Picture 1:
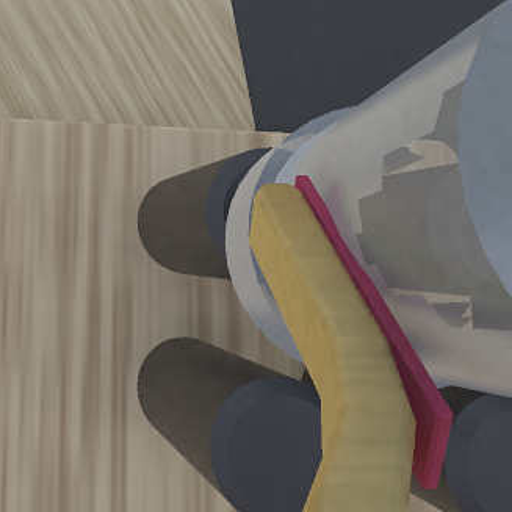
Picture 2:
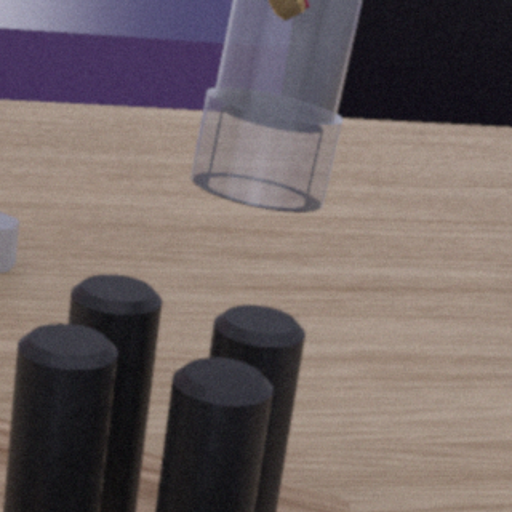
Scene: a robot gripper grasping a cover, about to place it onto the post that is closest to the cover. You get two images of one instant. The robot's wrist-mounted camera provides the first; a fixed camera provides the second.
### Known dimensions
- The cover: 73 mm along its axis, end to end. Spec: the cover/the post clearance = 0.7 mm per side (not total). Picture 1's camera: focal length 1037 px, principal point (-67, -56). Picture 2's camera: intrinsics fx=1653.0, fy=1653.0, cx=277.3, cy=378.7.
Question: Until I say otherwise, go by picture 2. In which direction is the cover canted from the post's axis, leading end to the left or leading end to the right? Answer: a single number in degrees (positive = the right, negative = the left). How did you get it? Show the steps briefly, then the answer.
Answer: Leading end at (256, 192)
30 mm back along its center line: (288, 41)
If it were straight, that would be at (278, 42)
The difference has a component of 10.0 px to the right
At about 5.23 px/mm, that's 10.0 / 5.23 = 1.9 mm
Its back end leans asin(1.9 / 30) = 4° that way, so its leading end points to the left
So: -4

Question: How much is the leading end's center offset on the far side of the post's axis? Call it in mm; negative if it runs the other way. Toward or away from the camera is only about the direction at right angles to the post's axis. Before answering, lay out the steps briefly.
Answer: Picture 2: leading end at (256, 192), post at (261, 319)
Picture 1: leading end at (346, 250), post at (277, 215)
Let g be the gap along the axis, d the offset away from picture 2's camera, and s the offset to the right in picture 2
s ≈ -4.6 mm
In picture 2 it looks 24.7 mm out along the axis: 0.93 g + 0.37 d = 24.7
In picture 1 it looks 6.7 mm out along the axis: 0.27 g - 0.96 d - 0.03 s = 6.7
Solving: g = 26.3 mm, d = 0.6 mm
So: 0.6

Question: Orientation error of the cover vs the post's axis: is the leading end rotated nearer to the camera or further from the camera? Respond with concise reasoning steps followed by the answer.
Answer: If it were straight, the cover would be seen about 73° from end-on
It's seen about 77° from end-on
Its back end leans 77 - 73 = 4° further from the camera, so its leading end points nearer to the camera
So: nearer

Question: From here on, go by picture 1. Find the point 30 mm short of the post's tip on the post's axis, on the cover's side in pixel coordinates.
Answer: (354, 207)

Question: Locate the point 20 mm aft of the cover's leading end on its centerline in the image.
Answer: (397, 240)

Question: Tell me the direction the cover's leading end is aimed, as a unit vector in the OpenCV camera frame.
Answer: [0.13, 0.33, 0.94]

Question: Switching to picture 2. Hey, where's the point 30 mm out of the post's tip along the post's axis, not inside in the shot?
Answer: (282, 178)

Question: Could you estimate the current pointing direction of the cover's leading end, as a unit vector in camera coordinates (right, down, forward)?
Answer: [-0.21, 0.92, 0.32]

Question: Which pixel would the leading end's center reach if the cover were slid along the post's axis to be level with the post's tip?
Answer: (239, 314)

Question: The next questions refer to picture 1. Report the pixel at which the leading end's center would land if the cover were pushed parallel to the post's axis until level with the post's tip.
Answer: (280, 249)

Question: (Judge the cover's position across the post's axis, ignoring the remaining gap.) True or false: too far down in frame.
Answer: True

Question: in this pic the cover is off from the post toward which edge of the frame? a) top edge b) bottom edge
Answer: b
